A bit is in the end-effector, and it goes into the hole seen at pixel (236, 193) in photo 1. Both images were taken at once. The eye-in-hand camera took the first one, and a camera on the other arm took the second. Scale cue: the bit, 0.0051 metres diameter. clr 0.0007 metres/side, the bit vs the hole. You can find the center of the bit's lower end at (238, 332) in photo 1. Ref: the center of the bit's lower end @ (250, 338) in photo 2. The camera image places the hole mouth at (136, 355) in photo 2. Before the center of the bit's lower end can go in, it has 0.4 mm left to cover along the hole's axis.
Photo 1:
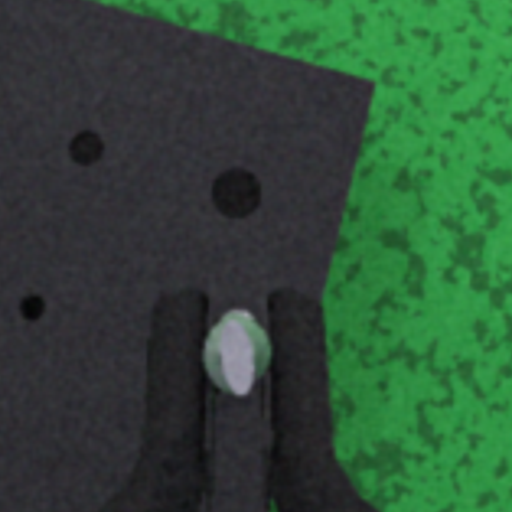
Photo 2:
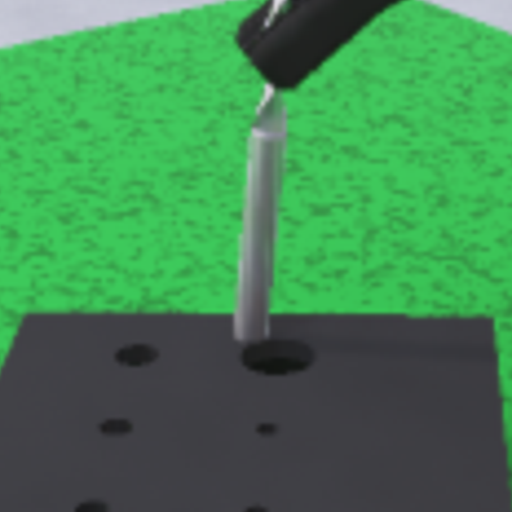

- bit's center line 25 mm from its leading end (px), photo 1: (237, 337)
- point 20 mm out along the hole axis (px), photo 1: (236, 160)
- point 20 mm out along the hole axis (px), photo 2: (128, 227)
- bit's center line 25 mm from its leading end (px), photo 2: (264, 178)
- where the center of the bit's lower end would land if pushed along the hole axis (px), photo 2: (250, 340)
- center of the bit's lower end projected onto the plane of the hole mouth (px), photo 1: (238, 332)
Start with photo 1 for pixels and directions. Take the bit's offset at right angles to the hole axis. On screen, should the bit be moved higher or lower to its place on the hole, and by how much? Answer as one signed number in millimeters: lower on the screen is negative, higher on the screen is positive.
+17 mm
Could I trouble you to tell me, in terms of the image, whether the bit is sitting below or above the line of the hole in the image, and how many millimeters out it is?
Below, 17 mm
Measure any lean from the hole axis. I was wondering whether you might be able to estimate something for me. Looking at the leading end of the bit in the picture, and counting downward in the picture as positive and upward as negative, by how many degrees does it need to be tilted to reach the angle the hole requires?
+6.3°
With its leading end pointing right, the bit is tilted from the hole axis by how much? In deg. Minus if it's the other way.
0.0
